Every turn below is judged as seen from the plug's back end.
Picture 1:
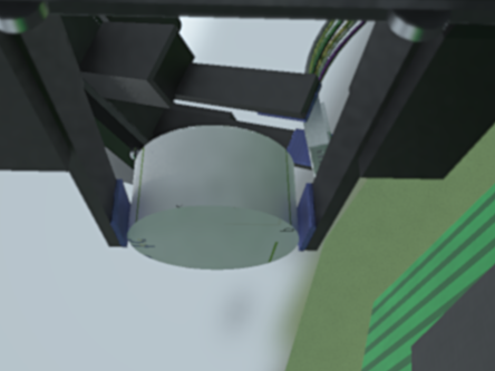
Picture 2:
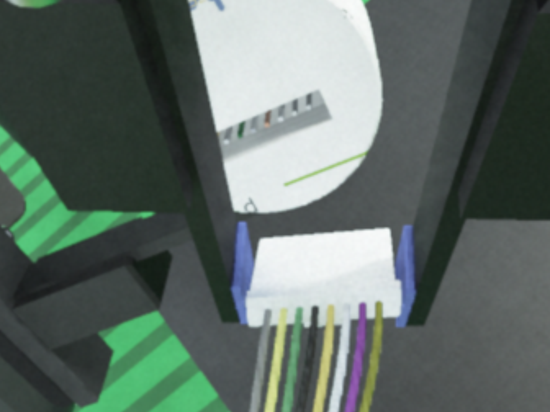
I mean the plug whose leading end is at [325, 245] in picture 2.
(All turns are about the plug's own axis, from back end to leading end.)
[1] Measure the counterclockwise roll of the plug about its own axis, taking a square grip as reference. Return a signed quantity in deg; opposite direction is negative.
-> +7
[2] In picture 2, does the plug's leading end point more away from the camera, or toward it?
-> Away
